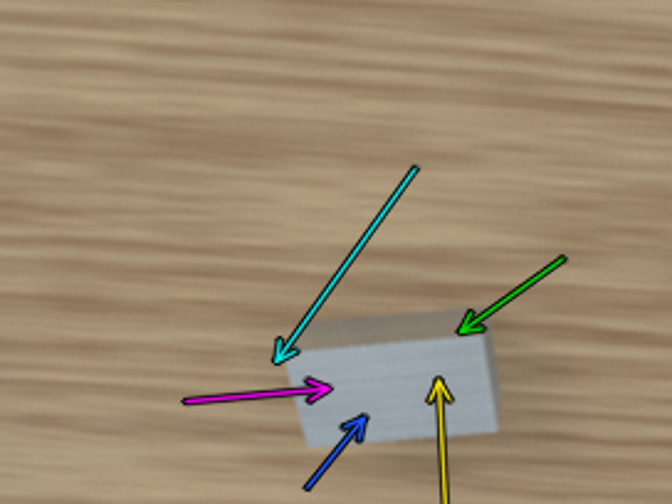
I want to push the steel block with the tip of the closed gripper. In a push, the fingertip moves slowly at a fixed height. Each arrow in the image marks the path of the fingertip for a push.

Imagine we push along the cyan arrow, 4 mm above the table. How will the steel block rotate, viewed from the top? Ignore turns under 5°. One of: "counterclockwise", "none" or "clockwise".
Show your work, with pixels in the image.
The push goes from (415, 168) to (276, 361).
In the image, it goes mostly down.
The center of mass is at (397, 376). Projected to the push's height, it's at (399, 371).
The push's line passes left of the center of mass.
Pushing down, left of the center of mass, turns it counterclockwise.
Answer: counterclockwise
